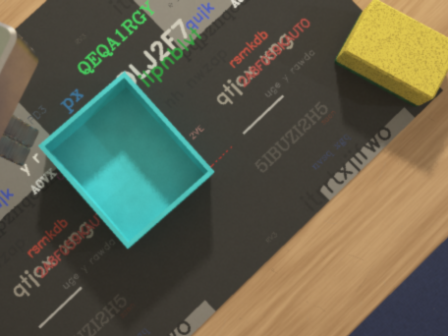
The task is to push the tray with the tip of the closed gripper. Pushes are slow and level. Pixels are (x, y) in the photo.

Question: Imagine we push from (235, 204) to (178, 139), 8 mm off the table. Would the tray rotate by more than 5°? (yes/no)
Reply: yes
